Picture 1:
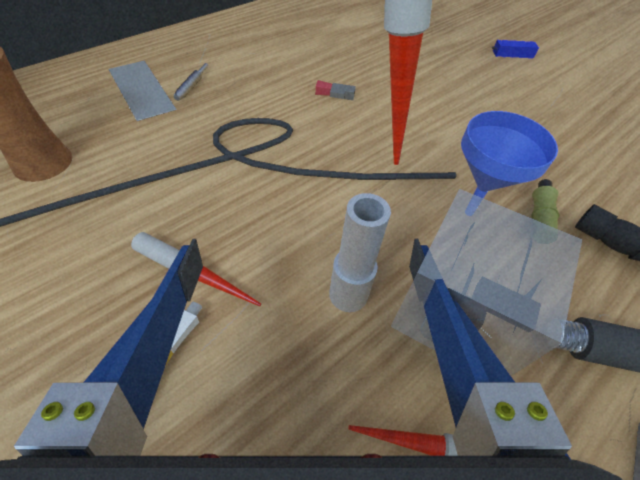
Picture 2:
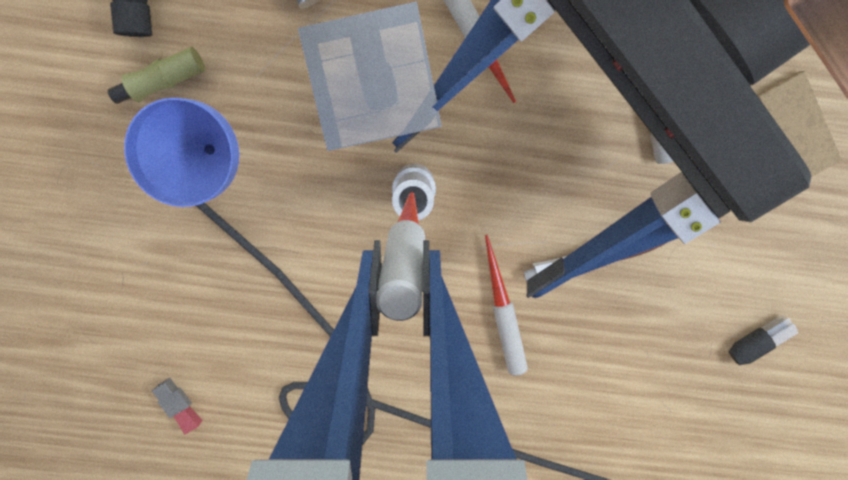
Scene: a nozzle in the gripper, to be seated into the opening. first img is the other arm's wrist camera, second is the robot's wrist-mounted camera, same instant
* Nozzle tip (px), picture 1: (396, 163)
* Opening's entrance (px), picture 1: (368, 209)
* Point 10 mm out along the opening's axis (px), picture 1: (372, 193)
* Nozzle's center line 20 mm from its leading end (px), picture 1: (400, 109)
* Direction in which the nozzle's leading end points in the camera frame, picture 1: [0.08, 0.70, 0.71]
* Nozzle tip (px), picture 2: (411, 194)
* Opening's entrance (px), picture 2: (413, 200)
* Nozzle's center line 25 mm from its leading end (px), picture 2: (408, 217)
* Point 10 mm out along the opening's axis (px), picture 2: (412, 203)
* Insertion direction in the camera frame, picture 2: [-0.01, -0.20, 0.98]
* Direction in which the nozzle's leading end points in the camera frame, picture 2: [0.02, -0.39, 0.92]
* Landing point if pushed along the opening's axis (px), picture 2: (412, 186)
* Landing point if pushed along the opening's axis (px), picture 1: (381, 217)
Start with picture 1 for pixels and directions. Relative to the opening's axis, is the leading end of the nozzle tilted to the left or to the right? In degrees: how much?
10° right
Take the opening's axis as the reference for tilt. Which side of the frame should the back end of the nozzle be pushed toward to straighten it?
Right
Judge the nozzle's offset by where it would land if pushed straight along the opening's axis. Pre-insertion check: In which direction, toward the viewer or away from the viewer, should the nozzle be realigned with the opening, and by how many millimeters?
Away from the viewer, 3 mm
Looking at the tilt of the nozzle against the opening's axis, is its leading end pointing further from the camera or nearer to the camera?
Nearer
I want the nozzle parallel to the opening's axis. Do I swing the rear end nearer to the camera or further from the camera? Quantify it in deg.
6° nearer
